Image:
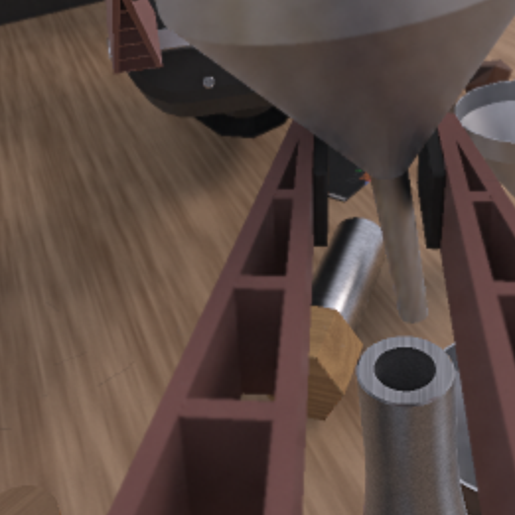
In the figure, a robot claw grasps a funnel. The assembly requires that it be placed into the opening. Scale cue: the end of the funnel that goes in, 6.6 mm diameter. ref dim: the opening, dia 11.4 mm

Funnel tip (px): [413, 313]
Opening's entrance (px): [404, 368]
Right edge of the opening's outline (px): [435, 368]
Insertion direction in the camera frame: [0.13, 0.89, 0.45]
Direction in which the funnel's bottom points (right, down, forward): [0.22, 0.88, 0.41]
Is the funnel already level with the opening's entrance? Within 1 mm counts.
No
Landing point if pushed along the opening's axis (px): [416, 362]
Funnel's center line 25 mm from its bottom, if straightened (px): [406, 197]
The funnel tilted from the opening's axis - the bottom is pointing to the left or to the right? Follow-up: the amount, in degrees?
5 deg right
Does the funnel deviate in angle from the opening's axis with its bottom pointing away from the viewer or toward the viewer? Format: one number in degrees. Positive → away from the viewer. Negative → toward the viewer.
-1
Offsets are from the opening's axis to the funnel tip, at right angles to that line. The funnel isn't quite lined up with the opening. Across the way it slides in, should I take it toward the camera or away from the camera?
toward
